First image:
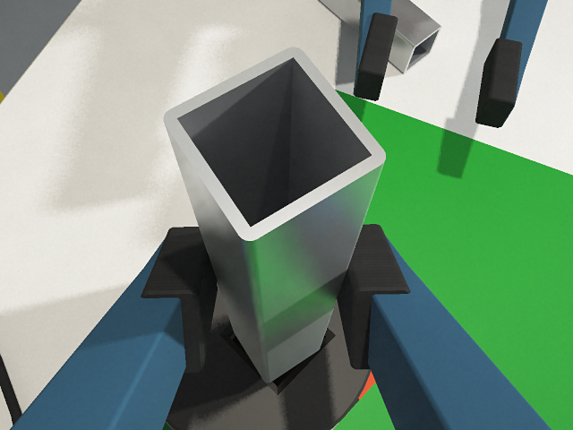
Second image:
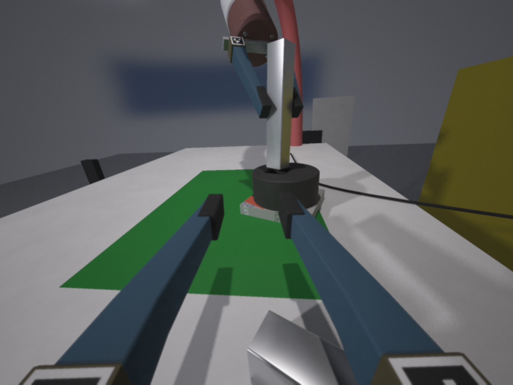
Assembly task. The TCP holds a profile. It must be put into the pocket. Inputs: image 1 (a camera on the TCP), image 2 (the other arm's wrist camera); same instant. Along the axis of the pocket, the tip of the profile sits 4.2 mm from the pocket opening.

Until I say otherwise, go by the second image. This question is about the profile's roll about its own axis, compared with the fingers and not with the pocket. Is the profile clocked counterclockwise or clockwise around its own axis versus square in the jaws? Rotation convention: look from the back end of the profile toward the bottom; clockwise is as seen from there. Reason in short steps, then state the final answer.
Across its bottom, its midline runs from [270, 165] to [285, 167]
Square in the fingers, that would run from [274, 164] to [281, 168]
So it's rolled about 32° counterclockwise
Answer: Counterclockwise
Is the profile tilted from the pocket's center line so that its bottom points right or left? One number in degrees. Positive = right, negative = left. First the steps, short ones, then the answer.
Bottom at [277, 166]
50 mm back along its center line: [279, 121]
If it were straight, that would be at [277, 121]
The difference has a component of 1.8 px right
At about 0.94 px/mm, that's 1.8 / 0.94 = 1.9 mm
Its back end leans asin(1.9 / 50) = 2° that way, so its bottom points left
Answer: -2
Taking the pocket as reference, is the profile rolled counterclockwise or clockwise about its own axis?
Clockwise
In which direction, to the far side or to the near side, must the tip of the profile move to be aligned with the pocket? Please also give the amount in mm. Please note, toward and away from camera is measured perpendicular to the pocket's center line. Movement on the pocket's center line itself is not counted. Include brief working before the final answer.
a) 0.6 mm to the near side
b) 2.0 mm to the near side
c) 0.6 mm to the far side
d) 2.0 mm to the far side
The second image: bottom at [277, 166], pocket at [278, 170]
The first image: bottom at [276, 338], pocket at [277, 334]
Let g be the gap along the axis, d the offset away from the second image's camera, and s the offset to the right in the second image
s ≈ -0.3 mm
In the second image it looks 4.6 mm out along the axis: 0.96 g + 0.28 d = 4.6
In the first image it looks -1.1 mm out along the axis: 0.22 g - 0.96 d + 0.19 s = -1.1
Solving: g = 4.2 mm, d = 2.0 mm
Answer: b
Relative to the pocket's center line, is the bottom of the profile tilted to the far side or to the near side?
Near side
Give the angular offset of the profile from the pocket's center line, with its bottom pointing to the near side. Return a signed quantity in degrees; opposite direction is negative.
2
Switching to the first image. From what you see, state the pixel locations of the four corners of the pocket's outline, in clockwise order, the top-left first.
[228, 334], [277, 287], [326, 335], [277, 385]
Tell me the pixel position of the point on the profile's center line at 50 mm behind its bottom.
[275, 294]
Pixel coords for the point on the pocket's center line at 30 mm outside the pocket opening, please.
[282, 310]
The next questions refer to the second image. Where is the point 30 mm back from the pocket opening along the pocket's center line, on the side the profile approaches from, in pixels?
[277, 144]
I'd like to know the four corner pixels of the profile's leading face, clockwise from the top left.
[265, 167], [275, 163], [289, 166], [280, 169]
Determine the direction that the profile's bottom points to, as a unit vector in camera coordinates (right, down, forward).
[0.02, 0.94, 0.35]
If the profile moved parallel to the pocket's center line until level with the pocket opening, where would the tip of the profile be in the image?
[277, 170]
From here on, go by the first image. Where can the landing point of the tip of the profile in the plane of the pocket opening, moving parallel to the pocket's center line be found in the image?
[276, 341]
